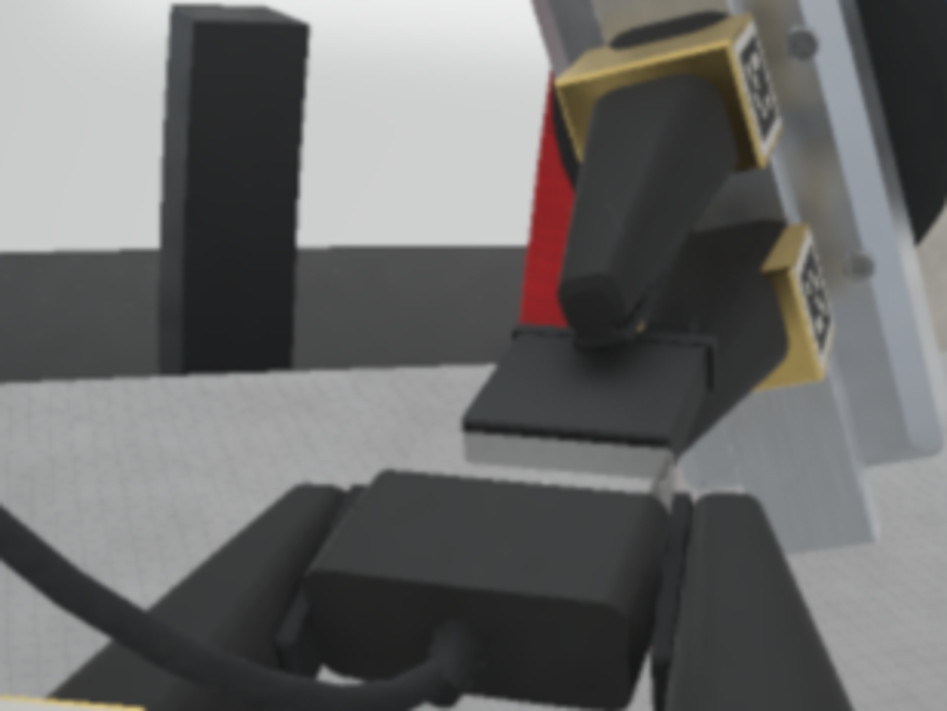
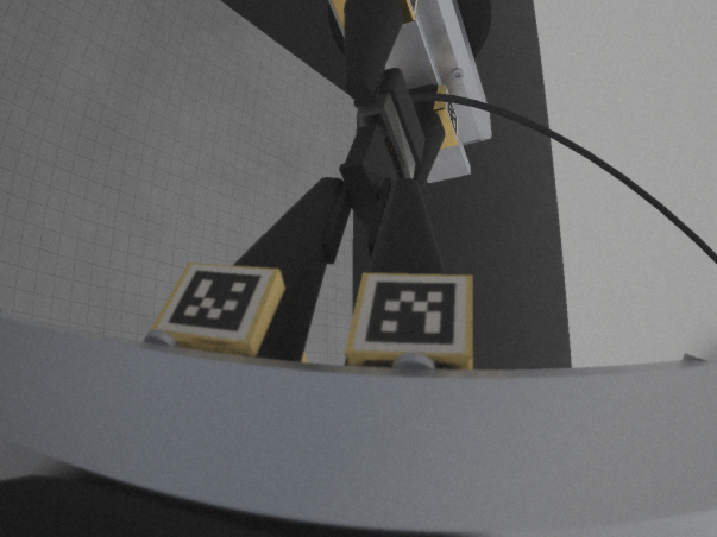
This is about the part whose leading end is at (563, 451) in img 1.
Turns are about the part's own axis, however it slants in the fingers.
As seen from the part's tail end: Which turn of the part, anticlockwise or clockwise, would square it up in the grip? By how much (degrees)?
clockwise, 15°
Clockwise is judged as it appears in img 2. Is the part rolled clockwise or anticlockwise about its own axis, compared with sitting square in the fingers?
anticlockwise
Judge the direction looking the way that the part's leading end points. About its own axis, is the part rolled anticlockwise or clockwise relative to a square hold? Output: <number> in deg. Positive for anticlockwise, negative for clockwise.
+15
